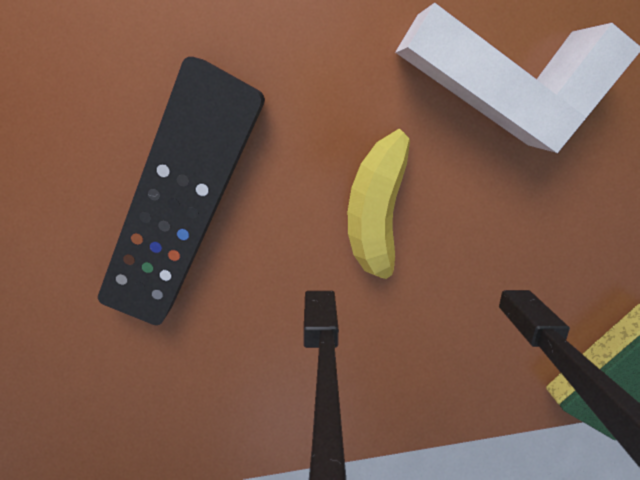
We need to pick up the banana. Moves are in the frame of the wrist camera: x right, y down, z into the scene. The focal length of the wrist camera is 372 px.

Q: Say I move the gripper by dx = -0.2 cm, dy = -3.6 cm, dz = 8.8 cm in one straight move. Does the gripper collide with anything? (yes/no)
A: no
